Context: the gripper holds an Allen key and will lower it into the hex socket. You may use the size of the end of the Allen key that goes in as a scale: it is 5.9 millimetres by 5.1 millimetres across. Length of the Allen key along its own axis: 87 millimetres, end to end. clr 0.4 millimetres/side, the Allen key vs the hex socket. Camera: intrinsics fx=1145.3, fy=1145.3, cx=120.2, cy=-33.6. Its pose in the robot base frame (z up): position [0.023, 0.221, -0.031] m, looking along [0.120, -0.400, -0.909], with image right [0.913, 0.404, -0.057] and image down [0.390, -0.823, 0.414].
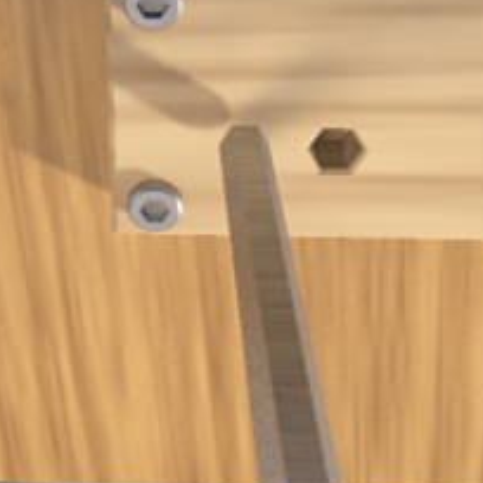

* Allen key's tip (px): (243, 144)
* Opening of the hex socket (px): (335, 151)
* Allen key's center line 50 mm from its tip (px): (294, 445)
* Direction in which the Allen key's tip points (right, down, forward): [0.03, -0.30, 0.95]
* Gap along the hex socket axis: 2.4 mm
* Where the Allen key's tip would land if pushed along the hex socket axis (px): (242, 132)
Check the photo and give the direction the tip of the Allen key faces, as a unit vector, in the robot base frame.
[0.02, -0.12, -0.99]
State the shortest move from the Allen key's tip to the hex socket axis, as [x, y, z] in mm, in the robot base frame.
[11.0, 2.4, 0.0]
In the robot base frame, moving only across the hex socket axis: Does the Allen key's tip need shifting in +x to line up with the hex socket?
Yes
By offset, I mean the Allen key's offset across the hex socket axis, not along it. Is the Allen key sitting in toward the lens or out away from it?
in
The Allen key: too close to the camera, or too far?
Too close
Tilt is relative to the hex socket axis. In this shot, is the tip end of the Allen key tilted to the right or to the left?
It's tilted to the left.
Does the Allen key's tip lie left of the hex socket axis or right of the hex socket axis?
Left
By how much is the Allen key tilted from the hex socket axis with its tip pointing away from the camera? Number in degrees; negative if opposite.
6
